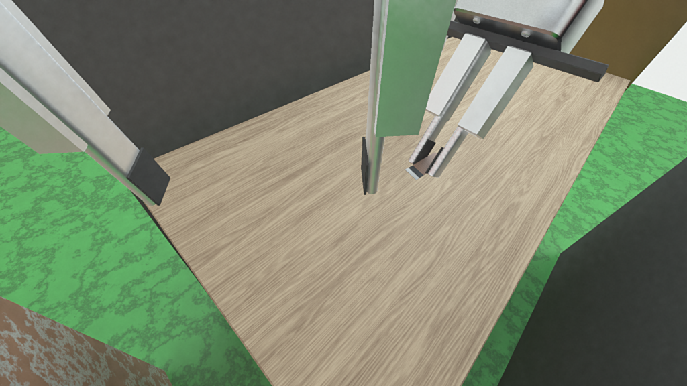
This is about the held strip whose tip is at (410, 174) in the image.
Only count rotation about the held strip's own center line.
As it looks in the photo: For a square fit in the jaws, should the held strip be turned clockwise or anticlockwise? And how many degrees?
11° anticlockwise
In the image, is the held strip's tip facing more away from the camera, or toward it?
Toward
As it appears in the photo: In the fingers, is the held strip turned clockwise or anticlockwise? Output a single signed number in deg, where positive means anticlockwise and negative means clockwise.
-11
